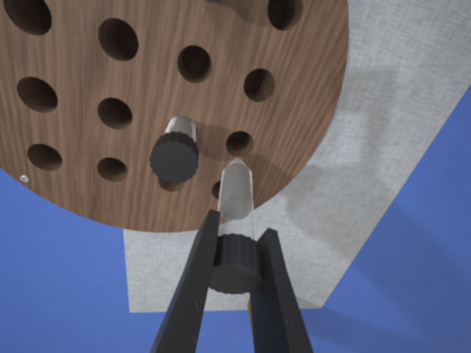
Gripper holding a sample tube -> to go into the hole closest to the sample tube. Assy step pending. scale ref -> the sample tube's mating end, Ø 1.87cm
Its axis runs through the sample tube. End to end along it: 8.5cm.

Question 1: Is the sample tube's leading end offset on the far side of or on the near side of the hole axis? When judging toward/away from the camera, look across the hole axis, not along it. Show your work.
Tip at [237, 160], hole at [239, 144]
Gap along the axis ≈ 9.9 mm
Pushed straight in, it lands at [235, 154]
Its miss has a component of 8.1 px to the far side
Scale that way ≈ 1.26 px/mm
Offset = 8.1 / 1.26 = 6.4 mm
Answer: Far side
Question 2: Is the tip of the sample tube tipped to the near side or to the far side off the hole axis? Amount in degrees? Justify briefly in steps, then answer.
Tip at [237, 160]
50 mm back along its center line: [235, 213]
If it were straight, that would be at [250, 205]
The difference has a component of 4.3 px to the far side
At about 1.51 px/mm, that's 4.3 / 1.51 = 2.8 mm
Its rear end leans asin(2.8 / 50) = 3° that way, so its tip points to the near side
Answer: Near side, 3 degrees
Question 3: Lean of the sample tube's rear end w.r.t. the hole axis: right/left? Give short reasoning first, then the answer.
Tip at [237, 160]
50 mm back along its center line: [235, 213]
If it were straight, that would be at [250, 205]
The difference has a component of 17.4 px left
At about 1.96 px/mm, that's 17.4 / 1.96 = 8.9 mm
Its rear end leans asin(8.9 / 50) = 10° that way, so its tip points right
Answer: Left
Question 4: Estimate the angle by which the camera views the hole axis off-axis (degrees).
25 degrees
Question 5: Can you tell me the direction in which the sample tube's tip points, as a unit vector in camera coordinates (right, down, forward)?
[0.03, -0.61, 0.79]
